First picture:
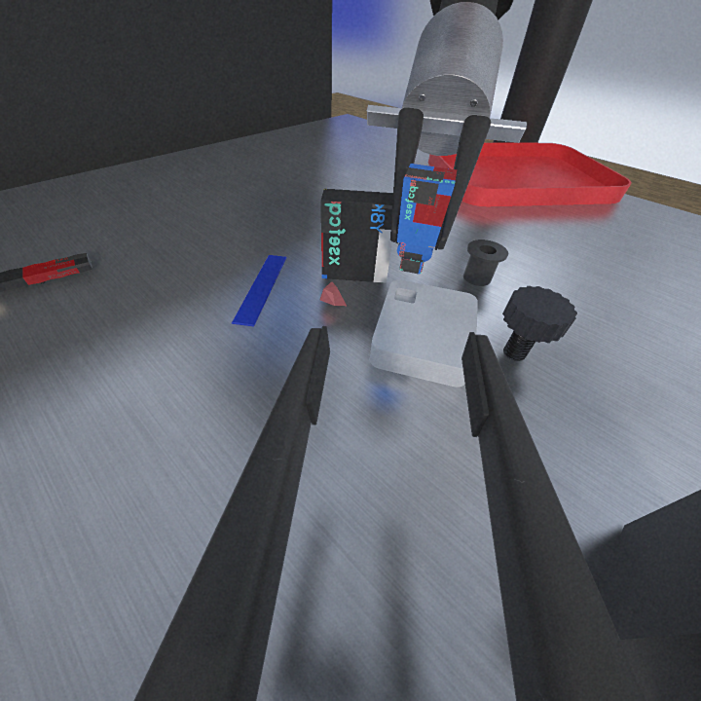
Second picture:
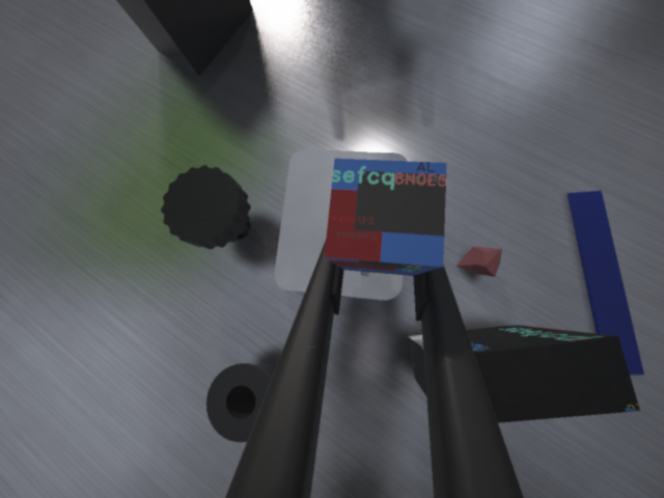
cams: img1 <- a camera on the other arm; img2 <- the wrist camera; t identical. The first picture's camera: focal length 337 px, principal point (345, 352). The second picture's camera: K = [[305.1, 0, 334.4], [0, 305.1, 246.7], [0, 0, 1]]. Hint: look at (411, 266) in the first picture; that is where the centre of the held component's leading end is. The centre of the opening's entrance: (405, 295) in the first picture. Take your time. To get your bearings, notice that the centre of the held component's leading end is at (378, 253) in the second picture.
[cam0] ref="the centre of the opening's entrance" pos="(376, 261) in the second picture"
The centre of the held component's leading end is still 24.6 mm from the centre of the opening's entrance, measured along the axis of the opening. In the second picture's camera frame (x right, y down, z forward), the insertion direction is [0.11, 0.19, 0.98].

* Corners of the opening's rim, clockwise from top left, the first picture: (397, 287), (417, 291), (414, 303), (393, 299)
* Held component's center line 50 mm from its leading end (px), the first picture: (427, 192)
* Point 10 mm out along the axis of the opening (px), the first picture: (407, 284)
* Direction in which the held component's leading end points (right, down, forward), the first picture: [-0.04, 0.68, 0.73]
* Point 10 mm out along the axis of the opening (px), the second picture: (377, 258)
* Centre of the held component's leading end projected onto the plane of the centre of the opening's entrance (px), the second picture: (376, 262)
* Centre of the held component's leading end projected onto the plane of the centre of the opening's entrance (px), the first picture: (405, 295)
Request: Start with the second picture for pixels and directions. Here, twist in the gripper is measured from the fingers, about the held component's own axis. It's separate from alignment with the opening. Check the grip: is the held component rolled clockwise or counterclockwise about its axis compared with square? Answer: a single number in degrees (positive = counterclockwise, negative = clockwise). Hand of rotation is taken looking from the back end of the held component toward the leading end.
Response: -2
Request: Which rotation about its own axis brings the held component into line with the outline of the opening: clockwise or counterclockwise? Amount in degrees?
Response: 0°
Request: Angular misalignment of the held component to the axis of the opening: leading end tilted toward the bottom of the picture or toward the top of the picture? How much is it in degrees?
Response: 0°
